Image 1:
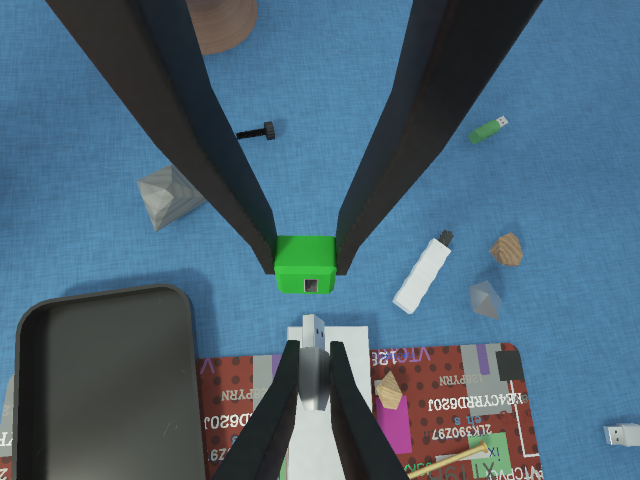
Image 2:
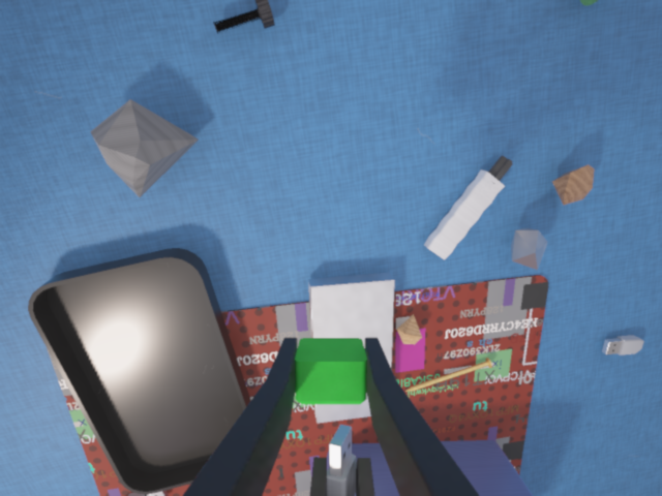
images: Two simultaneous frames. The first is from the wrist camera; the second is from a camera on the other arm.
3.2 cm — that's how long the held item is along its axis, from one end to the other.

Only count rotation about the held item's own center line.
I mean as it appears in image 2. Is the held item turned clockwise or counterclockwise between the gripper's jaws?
clockwise
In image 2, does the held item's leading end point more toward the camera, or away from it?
toward
